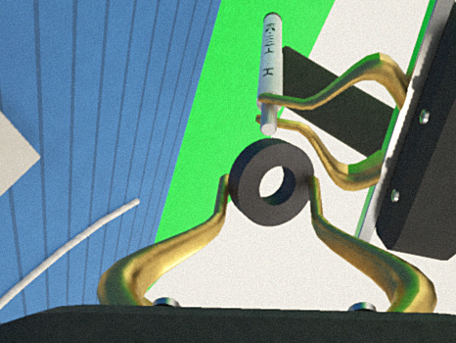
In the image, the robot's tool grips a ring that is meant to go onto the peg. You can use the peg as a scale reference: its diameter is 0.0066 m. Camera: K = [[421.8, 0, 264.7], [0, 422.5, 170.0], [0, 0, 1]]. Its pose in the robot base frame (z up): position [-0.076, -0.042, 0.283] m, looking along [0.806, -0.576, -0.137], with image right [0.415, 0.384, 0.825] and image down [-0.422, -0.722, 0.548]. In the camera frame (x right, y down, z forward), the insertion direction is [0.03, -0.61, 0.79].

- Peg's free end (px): (268, 129)
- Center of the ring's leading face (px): (266, 178)
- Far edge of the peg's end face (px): (268, 135)
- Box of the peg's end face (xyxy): [261, 123, 275, 135]
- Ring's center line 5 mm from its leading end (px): (273, 183)
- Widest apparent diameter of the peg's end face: 13 px
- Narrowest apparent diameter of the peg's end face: 11 px
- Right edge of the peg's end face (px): (275, 129)
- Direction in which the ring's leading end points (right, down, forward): [-0.47, -0.29, 0.83]
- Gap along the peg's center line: 32.9 mm
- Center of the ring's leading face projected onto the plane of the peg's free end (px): (268, 123)
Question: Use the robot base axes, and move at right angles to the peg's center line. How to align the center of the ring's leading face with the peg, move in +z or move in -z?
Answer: +z
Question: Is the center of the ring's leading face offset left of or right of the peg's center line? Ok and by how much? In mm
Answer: 0.1 mm left
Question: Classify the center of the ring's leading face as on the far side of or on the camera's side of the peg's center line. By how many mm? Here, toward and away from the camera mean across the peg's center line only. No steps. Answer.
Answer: 2.8 mm to the camera's side
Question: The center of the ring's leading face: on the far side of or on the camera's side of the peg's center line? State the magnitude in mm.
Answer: 2.8 mm to the camera's side
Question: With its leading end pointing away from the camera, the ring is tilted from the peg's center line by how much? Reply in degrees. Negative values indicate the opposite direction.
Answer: 20
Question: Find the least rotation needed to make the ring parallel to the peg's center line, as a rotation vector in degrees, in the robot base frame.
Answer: [11, -21, 25]
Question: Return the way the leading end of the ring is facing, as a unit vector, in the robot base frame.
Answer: [0.60, -0.45, -0.66]
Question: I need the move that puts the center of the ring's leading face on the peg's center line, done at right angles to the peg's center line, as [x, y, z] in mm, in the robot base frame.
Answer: [0.5, -2.6, 1.0]
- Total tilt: 34°
